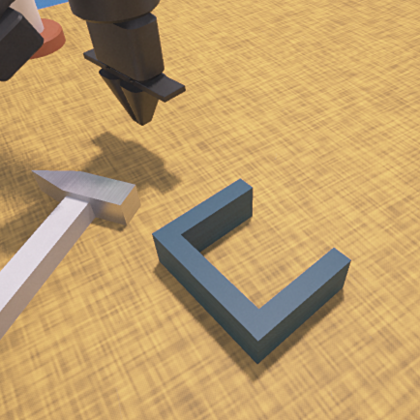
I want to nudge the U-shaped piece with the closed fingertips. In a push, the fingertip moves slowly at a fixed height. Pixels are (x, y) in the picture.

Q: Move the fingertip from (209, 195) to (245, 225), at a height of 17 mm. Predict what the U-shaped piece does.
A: It slides, and turns clockwise by about 15° (seen from above).
